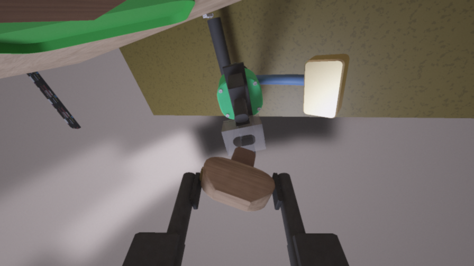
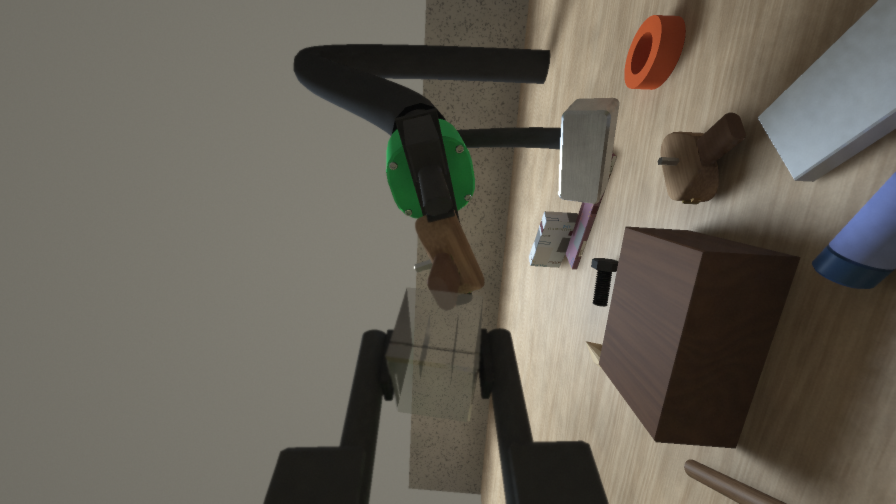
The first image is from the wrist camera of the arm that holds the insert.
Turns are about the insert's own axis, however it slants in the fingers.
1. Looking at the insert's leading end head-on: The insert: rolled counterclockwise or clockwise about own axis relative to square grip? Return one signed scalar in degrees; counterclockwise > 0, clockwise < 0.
+13.9
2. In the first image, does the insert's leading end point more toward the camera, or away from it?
Away
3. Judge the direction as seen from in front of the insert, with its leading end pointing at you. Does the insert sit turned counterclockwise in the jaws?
Yes
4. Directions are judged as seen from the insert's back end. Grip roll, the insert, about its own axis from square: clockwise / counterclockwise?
Clockwise
